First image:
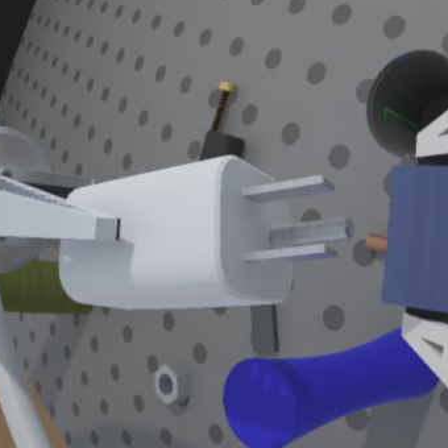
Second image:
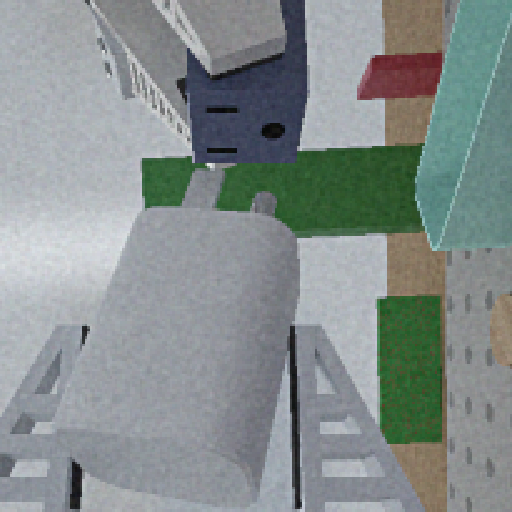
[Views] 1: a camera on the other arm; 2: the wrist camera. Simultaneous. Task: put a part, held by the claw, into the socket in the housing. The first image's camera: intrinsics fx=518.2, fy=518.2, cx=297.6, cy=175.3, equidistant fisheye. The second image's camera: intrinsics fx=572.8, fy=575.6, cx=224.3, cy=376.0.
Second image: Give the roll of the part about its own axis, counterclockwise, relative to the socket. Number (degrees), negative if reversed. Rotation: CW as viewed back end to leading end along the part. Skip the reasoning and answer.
+9
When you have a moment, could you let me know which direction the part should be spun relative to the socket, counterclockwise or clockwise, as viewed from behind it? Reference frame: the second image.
Clockwise
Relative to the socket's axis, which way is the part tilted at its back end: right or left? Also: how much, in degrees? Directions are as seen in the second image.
12° left
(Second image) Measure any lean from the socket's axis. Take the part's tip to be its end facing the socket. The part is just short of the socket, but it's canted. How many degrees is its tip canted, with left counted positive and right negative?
-12°
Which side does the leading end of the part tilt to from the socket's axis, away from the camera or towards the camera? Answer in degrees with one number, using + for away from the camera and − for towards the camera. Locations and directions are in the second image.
+13
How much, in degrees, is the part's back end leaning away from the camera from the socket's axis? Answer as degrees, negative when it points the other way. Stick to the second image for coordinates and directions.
-13
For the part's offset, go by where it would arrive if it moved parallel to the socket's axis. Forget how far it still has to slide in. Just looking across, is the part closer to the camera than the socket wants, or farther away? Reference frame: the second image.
farther away
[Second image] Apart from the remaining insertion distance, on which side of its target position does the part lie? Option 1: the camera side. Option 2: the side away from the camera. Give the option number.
2
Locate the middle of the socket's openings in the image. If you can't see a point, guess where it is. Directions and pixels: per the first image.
(417, 234)
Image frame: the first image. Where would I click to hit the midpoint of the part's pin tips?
(340, 221)
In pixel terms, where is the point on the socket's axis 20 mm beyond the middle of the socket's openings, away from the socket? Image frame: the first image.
(325, 226)
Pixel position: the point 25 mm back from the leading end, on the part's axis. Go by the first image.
(229, 236)
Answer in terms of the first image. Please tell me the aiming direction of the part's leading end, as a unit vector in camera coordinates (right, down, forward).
[0.91, -0.16, -0.39]
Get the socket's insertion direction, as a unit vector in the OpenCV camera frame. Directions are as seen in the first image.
[0.79, 0.02, -0.61]
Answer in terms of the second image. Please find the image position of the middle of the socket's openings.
(245, 131)
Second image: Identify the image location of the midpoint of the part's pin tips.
(238, 196)
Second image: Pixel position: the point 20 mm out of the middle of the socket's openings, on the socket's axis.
(246, 212)
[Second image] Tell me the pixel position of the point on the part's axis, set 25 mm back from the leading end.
(210, 290)
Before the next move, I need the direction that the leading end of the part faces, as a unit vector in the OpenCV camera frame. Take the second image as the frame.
[0.22, -0.85, 0.47]
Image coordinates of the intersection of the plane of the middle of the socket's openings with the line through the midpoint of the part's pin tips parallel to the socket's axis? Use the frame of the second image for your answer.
(238, 135)
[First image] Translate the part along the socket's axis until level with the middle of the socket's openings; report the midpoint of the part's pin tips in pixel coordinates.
(414, 227)
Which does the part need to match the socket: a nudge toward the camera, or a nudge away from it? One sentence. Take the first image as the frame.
It needs a nudge away from the camera.
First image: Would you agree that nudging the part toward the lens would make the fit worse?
Yes
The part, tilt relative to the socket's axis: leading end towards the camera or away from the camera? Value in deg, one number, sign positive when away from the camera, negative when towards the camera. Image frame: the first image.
+13
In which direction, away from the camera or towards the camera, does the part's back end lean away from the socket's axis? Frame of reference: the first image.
towards
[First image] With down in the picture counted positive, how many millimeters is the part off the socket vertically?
-1 mm
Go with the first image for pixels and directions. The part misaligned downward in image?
No
